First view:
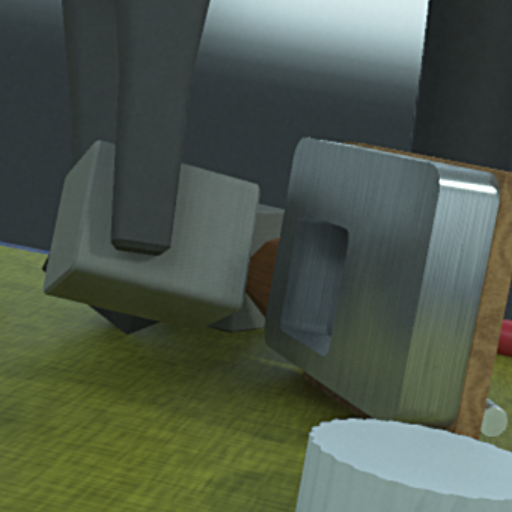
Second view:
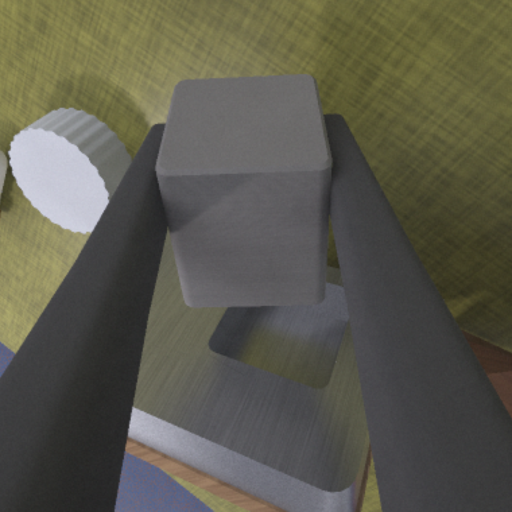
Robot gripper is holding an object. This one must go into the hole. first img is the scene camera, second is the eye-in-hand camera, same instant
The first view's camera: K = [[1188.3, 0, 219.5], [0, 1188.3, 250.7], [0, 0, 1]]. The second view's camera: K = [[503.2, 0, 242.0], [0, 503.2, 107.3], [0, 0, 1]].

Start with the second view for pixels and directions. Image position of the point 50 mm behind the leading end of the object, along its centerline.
[244, 122]
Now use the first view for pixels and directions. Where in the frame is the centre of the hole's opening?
[312, 282]
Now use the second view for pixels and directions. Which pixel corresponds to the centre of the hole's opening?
[284, 318]
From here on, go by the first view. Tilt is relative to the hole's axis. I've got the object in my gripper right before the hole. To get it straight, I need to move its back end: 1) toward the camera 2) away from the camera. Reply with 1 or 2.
1
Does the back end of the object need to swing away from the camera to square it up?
No
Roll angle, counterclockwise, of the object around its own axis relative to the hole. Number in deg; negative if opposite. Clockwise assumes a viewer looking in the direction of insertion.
22
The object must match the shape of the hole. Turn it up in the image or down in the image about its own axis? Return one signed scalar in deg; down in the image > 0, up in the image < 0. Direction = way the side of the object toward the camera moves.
22
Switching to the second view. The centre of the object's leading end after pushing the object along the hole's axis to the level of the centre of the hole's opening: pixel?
[259, 323]
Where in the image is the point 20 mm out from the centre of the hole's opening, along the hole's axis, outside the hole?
[282, 276]
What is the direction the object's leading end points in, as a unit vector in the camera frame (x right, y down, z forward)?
[0.06, 0.82, 0.57]
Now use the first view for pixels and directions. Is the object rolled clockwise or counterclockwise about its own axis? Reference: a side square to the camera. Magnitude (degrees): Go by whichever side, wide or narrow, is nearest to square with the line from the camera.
Counterclockwise, 17°
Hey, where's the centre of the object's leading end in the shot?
[228, 260]
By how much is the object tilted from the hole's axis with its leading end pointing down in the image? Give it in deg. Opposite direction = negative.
7
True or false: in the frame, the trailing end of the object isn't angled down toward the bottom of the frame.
True
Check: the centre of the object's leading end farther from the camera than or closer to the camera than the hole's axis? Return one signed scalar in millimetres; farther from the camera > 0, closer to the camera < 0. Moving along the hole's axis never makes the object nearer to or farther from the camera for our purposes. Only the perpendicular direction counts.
-8
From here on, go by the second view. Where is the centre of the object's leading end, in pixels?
[254, 250]
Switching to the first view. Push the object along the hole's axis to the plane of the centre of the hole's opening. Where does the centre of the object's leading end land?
[324, 271]
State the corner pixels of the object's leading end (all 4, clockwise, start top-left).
[216, 217], [261, 186], [242, 308], [198, 329]
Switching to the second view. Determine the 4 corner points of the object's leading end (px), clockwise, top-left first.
[198, 207], [310, 203], [322, 303], [186, 306]
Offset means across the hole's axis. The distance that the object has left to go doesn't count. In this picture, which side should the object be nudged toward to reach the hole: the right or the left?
It should be nudged toward the right.
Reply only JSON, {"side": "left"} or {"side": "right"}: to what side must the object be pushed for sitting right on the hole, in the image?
{"side": "right"}
